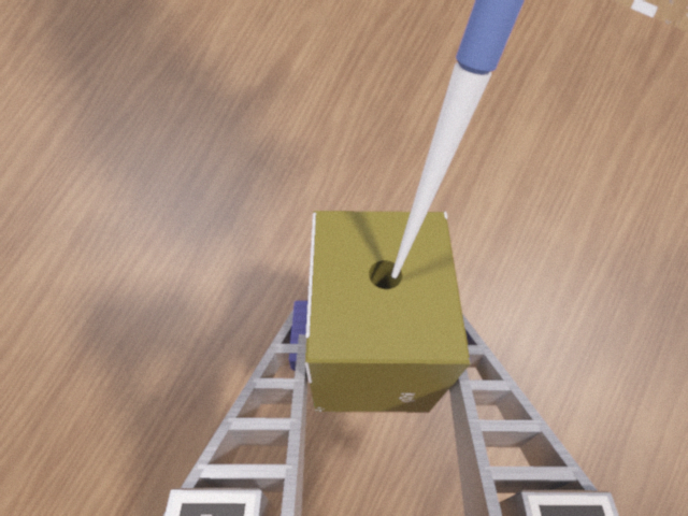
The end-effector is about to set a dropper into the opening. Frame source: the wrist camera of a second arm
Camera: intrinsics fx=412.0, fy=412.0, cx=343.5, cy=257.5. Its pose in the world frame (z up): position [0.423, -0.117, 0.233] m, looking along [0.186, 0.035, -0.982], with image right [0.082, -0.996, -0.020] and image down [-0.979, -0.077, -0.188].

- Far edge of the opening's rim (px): [388, 260]
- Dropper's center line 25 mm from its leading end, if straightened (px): [410, 205]

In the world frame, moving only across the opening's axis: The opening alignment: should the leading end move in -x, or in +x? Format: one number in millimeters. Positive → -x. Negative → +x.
-1.4
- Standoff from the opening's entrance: 2.4 mm

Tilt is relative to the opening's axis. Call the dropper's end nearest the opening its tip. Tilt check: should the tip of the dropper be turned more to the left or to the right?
right
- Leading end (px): [394, 275]
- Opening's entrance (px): [385, 274]

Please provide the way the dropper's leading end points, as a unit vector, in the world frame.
[-0.59, 0.15, -0.79]

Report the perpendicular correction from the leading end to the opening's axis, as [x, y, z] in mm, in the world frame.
[1.4, 1.9, -0.6]

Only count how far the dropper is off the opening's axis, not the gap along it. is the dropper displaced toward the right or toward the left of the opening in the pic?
toward the right

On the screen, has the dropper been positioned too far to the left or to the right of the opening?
It has been positioned too far to the right.

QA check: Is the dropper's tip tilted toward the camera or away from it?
The tip is tilted 16° toward the camera.

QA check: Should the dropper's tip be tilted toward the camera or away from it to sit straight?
The tip should be tilted 16° away from the camera.

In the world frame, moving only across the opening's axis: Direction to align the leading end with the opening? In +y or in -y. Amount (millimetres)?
1.9 mm +y

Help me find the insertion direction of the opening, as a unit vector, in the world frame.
[-0.37, 0.00, -0.93]

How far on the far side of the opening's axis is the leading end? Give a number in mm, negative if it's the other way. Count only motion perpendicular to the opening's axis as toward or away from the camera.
-1.2

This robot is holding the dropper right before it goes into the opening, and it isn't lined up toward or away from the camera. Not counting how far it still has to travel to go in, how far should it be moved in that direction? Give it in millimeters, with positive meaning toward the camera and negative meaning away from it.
-1.2 mm
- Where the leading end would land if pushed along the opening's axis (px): [393, 280]
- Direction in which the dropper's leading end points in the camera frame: [-0.18, 0.72, 0.67]
